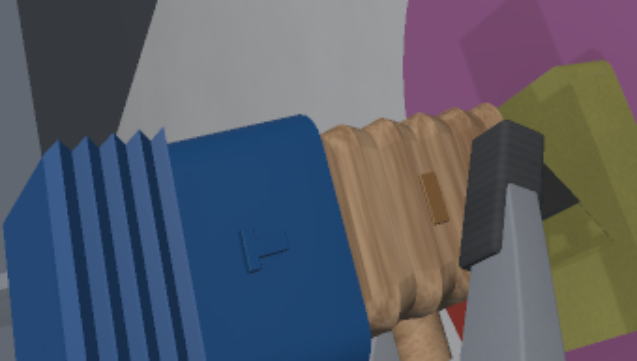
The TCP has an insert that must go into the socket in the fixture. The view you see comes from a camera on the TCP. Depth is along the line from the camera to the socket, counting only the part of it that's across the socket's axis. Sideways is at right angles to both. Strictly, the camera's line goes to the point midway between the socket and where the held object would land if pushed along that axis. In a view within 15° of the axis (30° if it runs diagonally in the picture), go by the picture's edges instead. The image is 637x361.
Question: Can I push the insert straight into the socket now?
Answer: Not yet. Swing the insert's rear end 3 degrees away from the camera, pivoting on its tip. Shift the insert 0.0068 m down in the image. Then slide it straight in.
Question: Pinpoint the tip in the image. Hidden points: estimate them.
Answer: (524,185)
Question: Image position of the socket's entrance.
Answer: (541,218)
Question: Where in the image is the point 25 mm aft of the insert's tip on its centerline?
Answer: (417,215)
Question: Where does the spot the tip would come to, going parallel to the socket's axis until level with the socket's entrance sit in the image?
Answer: (530,184)
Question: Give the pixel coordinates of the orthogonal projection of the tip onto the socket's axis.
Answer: (536,220)
